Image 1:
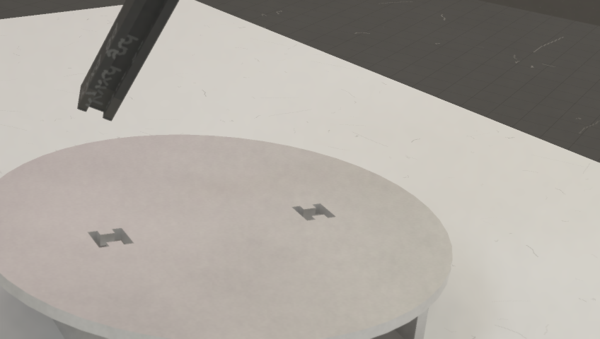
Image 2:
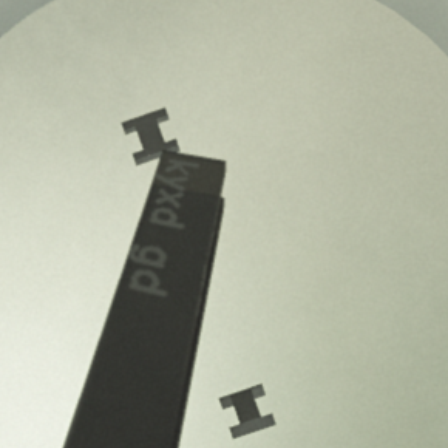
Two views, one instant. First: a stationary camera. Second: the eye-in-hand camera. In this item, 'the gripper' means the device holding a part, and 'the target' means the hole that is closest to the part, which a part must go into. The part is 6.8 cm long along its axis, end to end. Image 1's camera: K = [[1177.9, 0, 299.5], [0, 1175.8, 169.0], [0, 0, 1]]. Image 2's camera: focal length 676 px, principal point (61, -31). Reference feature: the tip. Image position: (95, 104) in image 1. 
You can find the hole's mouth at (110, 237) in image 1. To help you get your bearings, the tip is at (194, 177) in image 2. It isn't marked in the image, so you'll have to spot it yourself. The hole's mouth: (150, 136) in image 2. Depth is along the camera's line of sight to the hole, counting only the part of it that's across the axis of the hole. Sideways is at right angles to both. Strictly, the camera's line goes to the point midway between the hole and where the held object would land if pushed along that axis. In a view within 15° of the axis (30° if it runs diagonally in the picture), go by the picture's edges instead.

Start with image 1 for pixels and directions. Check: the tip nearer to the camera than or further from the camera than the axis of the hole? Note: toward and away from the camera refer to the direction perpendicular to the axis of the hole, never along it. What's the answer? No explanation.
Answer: further

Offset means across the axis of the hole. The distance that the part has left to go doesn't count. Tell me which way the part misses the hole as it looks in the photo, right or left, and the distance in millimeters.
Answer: Left, 5.0 millimeters

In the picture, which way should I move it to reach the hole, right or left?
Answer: right

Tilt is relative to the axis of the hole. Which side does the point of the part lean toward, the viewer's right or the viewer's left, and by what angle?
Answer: The viewer's left, 20°

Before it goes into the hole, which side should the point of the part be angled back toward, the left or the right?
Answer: It should be angled back toward the right.

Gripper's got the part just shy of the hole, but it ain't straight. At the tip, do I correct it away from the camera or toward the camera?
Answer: Toward

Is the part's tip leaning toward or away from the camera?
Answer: It's leaning away from the camera.
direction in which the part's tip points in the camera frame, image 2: [0.34, -0.40, 0.85]
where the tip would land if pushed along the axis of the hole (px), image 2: (158, 110)
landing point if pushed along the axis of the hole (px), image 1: (90, 234)
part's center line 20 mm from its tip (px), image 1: (128, 44)
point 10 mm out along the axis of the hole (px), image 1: (112, 201)
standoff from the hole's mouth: 34.4 mm

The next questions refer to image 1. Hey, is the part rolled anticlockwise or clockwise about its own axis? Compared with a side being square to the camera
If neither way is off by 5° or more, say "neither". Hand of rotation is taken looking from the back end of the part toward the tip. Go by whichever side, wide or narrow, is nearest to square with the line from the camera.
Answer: anticlockwise

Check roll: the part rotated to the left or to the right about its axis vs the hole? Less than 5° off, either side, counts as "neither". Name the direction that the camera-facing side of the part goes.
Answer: left
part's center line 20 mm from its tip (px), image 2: (164, 293)
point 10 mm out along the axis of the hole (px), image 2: (158, 154)
